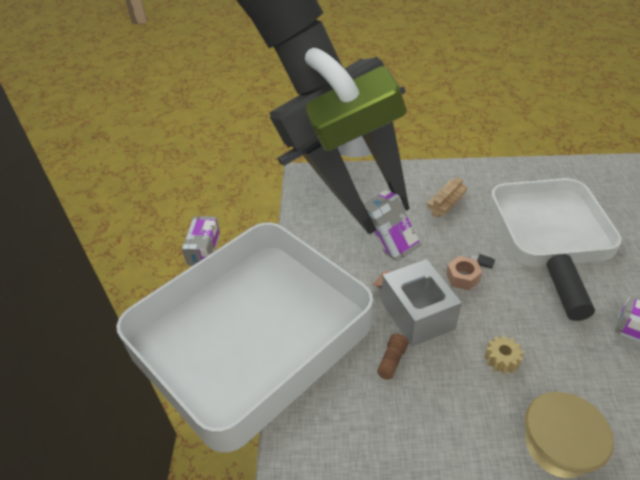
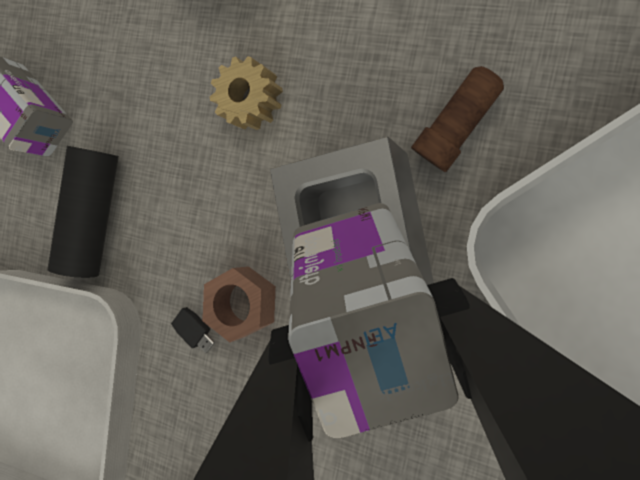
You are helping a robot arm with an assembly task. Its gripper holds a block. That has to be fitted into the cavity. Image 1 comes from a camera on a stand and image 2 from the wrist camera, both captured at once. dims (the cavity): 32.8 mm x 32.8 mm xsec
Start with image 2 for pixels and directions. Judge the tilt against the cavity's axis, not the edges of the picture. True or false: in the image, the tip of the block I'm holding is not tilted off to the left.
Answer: False

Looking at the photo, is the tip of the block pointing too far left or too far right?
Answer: It's pointing too far left.

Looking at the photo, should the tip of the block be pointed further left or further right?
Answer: It should be pointed further right.

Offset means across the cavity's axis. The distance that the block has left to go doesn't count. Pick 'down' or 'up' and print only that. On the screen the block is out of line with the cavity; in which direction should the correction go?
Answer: up

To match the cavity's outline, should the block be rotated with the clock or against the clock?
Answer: with

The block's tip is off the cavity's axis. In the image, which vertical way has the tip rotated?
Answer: Up

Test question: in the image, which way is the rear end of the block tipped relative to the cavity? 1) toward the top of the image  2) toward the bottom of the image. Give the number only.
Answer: 2

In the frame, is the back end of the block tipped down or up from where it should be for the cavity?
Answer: down

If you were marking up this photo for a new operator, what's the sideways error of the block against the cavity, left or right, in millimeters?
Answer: Right, 19.8 mm

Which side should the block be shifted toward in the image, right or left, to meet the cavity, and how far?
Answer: Left, 19.8 mm

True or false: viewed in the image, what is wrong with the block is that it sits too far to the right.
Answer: True
